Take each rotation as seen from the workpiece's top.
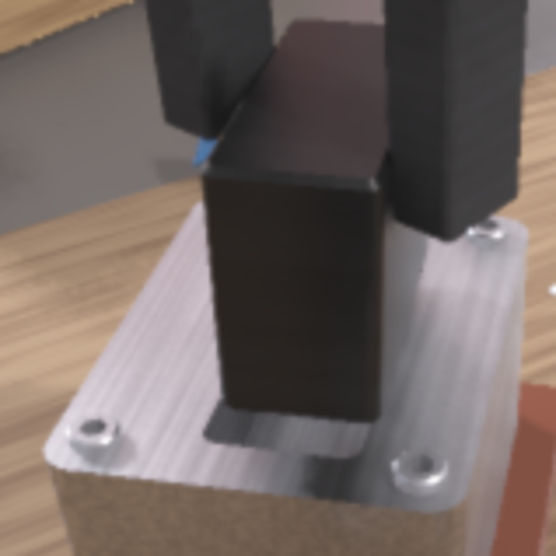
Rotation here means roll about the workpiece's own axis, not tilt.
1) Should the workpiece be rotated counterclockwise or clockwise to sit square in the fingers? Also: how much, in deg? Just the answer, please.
clockwise, 32°
